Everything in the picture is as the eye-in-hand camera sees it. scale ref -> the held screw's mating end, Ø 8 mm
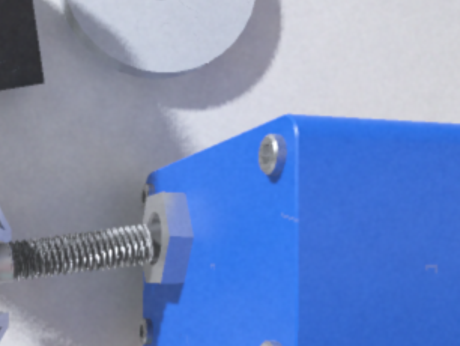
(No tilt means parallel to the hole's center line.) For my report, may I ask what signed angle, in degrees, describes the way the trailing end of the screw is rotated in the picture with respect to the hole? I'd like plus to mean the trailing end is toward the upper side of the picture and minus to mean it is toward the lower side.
-9°

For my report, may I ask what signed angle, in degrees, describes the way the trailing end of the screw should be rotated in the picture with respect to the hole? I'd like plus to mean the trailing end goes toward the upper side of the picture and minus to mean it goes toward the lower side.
+9°

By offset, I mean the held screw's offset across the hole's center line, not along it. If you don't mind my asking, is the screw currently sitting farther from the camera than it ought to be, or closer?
farther

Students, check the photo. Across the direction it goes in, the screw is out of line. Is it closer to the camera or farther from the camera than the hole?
Farther

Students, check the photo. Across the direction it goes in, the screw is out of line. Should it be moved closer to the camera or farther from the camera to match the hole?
Closer

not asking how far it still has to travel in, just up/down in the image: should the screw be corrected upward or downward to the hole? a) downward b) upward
b

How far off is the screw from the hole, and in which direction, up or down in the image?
1.1 mm down

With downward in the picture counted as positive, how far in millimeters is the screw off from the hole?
+1.1 mm
